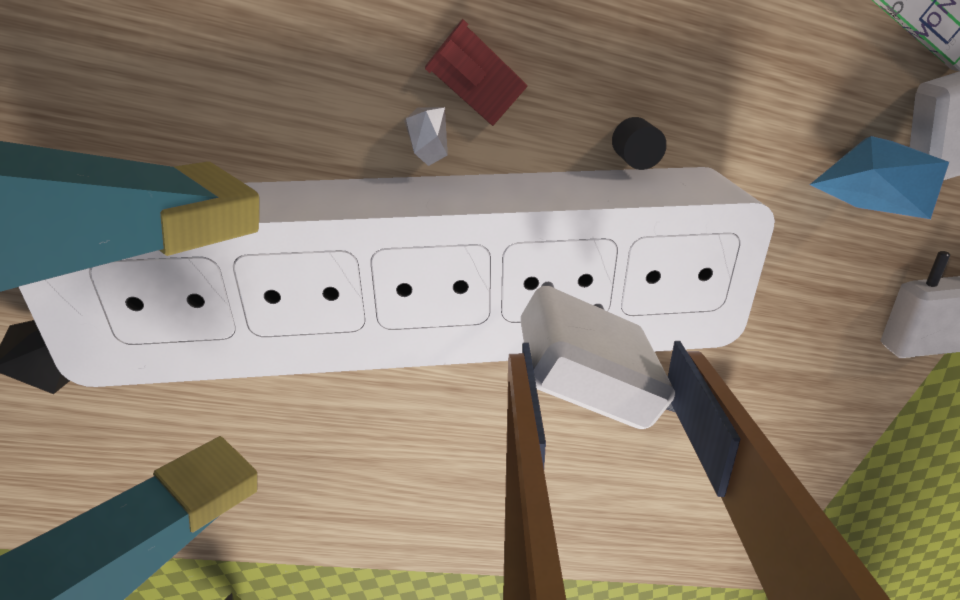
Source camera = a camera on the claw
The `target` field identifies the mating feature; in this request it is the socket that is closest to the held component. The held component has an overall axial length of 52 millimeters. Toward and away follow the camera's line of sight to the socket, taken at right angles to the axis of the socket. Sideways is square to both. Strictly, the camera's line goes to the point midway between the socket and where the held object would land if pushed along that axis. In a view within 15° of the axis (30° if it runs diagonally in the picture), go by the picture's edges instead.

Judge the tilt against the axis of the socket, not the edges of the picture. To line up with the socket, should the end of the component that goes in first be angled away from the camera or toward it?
toward
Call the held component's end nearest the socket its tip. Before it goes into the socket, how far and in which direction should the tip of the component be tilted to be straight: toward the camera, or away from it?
4.9° toward the camera
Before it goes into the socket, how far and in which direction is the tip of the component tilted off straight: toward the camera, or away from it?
4.9° away from the camera
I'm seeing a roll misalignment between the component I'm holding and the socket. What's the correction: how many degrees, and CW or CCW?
26.0° CCW
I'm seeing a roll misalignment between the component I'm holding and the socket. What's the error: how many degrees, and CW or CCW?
26.0° CW
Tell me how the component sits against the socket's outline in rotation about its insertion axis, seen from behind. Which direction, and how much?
Clockwise, 26.0 degrees
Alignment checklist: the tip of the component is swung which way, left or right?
right
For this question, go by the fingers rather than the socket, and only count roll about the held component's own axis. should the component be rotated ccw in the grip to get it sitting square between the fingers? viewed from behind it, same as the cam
yes
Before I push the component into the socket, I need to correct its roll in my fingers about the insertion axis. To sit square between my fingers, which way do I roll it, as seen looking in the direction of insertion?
Counterclockwise
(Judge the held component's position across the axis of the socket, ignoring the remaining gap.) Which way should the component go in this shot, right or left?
It should go left.
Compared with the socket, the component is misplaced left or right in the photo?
Right
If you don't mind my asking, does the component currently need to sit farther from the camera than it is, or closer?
closer
